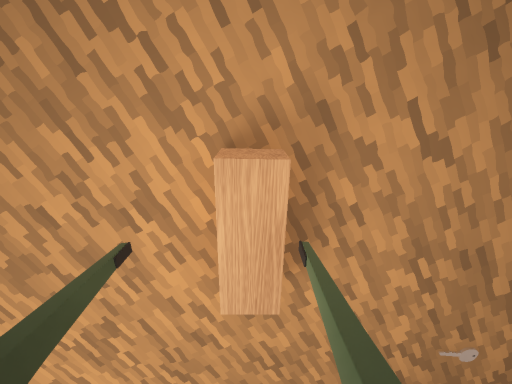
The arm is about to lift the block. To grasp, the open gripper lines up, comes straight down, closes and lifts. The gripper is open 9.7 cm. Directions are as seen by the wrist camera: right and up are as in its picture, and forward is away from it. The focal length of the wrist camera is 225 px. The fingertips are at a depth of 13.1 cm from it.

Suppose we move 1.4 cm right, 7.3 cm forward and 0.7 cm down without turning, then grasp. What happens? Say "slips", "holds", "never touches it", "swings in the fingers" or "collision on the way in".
holds
